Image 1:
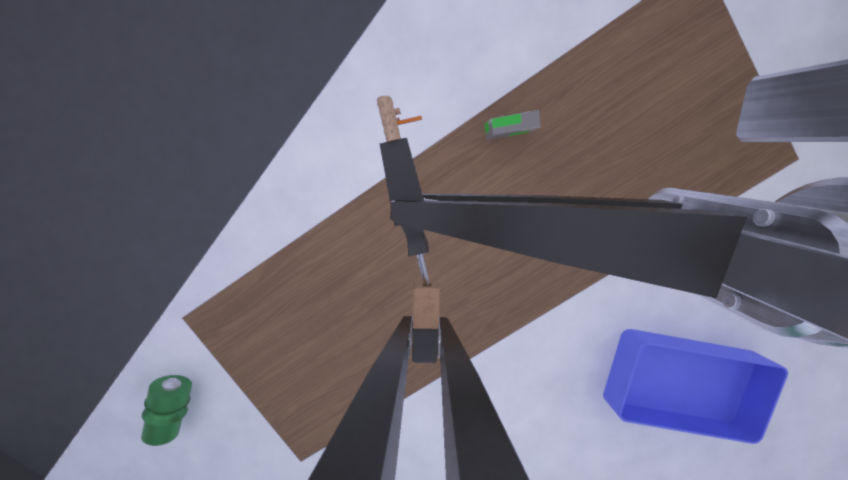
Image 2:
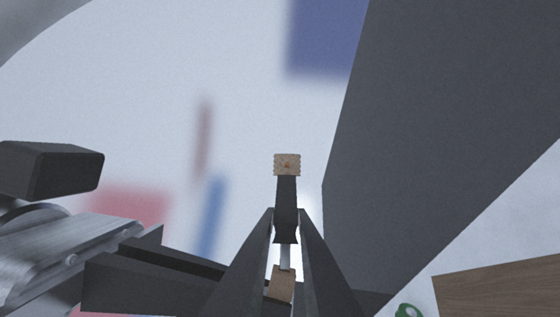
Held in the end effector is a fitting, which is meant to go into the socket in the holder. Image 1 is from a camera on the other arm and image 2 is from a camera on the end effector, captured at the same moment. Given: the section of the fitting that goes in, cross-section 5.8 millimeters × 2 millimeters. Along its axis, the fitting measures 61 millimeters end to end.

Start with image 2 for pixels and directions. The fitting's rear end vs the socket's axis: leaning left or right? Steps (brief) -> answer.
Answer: Leading end at (284, 268)
50 mm back along its center line: (286, 173)
If it were straight, that would be at (304, 175)
The difference has a component of 18.8 px left
At about 1.86 px/mm, that's 18.8 / 1.86 = 10.1 mm
Its rear end leans asin(10.1 / 50) = 12° that way, so its leading end points right
Answer: left

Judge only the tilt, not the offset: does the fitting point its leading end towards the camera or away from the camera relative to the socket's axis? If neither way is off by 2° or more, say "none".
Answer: towards

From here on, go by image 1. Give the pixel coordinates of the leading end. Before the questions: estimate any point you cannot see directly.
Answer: (426, 282)

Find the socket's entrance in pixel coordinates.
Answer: (426, 284)

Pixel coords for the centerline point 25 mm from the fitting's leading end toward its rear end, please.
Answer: (410, 213)

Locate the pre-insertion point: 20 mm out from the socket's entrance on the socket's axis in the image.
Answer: (428, 227)

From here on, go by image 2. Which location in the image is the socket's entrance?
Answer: (284, 270)

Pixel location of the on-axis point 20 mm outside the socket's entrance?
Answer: (292, 233)

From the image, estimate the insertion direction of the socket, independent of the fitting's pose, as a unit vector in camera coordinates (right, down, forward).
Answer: [-0.20, 0.98, 0.05]

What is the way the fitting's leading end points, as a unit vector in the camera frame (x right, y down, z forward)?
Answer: [-0.03, 0.98, -0.19]

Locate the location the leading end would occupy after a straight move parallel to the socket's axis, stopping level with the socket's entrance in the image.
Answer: (284, 269)

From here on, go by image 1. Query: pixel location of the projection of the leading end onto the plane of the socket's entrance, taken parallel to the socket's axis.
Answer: (426, 284)

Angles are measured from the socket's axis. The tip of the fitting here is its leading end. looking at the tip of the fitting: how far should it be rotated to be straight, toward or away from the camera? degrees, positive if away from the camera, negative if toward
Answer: -11°

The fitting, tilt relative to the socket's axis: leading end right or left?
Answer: right

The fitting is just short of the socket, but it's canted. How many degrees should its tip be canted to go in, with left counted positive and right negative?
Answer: +14°
